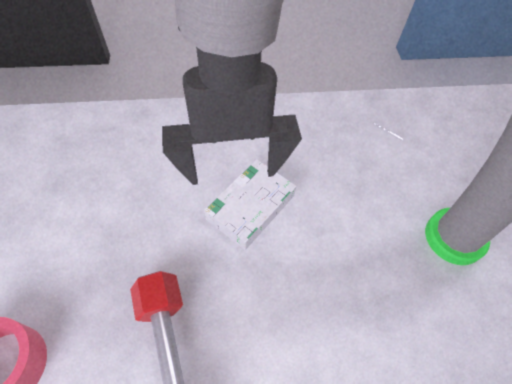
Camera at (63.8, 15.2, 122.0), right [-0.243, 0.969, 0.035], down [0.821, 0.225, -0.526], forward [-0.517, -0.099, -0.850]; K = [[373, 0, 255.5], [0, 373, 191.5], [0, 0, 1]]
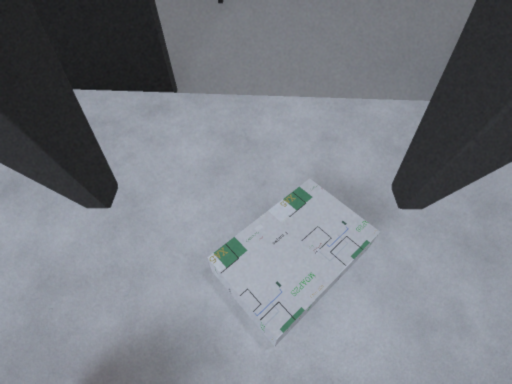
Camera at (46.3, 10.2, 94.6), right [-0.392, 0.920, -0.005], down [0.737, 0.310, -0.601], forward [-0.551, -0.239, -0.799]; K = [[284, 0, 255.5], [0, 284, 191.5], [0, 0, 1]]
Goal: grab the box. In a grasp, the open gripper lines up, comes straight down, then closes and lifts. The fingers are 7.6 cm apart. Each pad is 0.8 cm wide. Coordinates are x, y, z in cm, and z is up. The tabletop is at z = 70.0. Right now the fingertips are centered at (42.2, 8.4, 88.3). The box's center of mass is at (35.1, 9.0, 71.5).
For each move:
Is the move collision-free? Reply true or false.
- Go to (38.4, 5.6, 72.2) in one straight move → false
